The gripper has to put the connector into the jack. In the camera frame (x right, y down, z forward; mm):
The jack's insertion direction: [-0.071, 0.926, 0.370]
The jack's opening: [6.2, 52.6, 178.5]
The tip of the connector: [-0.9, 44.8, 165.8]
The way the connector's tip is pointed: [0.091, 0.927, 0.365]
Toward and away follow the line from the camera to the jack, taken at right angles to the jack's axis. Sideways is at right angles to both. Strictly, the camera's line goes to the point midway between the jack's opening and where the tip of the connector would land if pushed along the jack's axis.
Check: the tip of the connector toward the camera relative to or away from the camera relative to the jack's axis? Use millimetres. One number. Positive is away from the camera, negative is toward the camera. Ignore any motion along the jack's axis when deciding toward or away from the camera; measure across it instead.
-9.5
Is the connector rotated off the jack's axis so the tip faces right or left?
Right
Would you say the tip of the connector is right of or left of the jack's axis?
Left
